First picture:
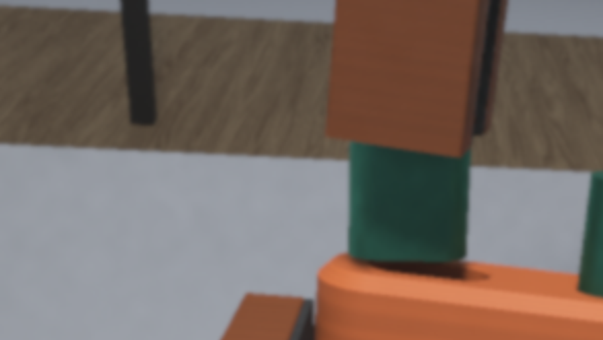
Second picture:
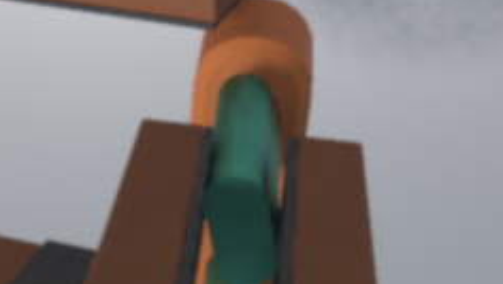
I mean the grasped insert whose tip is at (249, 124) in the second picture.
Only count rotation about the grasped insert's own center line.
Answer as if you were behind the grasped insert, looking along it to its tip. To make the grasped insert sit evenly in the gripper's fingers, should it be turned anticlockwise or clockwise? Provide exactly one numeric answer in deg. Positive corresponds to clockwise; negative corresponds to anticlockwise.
15
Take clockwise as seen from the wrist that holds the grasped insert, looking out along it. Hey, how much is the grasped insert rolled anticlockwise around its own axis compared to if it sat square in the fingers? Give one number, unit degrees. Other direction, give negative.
15
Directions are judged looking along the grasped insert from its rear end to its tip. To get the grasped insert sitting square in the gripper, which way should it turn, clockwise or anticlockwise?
Clockwise
